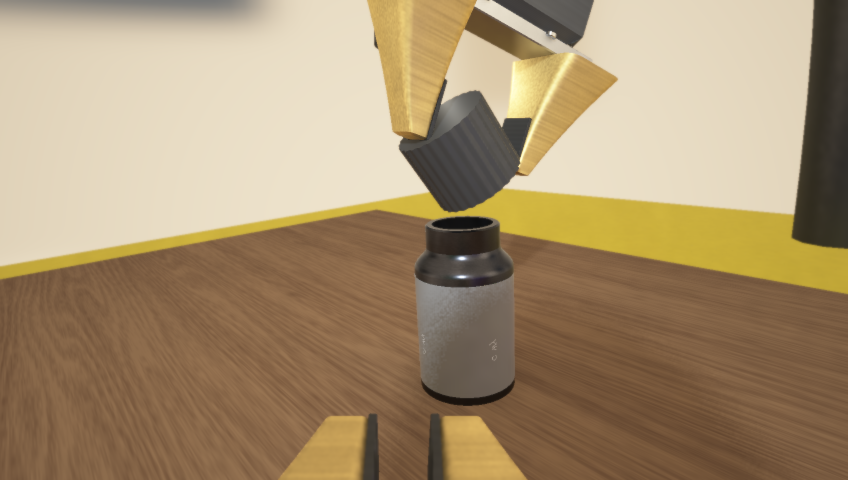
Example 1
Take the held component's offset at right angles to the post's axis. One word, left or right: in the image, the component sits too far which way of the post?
right

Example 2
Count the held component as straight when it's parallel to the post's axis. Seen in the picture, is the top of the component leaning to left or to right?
left

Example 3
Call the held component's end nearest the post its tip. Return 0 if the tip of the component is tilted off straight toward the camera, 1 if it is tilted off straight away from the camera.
1

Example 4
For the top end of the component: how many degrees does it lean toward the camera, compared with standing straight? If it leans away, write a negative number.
+20°

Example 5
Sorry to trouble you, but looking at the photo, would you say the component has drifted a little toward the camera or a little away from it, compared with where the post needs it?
toward

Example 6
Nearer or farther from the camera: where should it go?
farther
